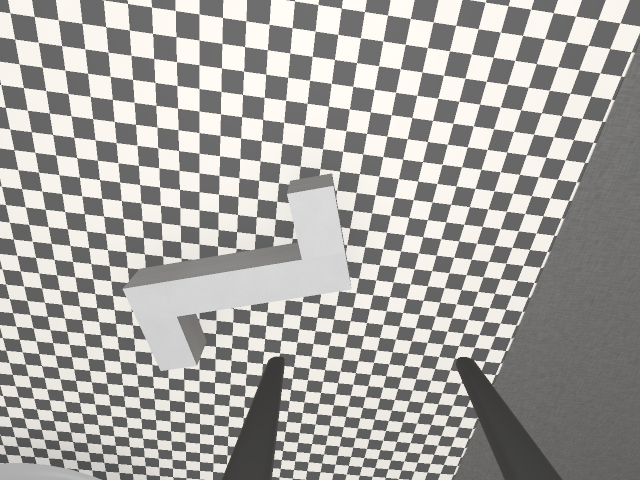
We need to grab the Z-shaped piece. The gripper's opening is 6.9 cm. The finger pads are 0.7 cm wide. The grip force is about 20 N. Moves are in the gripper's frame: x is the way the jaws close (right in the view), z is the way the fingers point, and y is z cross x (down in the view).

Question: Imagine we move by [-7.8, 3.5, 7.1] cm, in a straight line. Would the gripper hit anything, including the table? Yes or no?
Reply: Yes

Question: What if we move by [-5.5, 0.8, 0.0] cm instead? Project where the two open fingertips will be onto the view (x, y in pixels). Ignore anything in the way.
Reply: [150, 376] and [318, 376]

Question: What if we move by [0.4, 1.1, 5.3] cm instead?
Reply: [300, 307] and [428, 308]
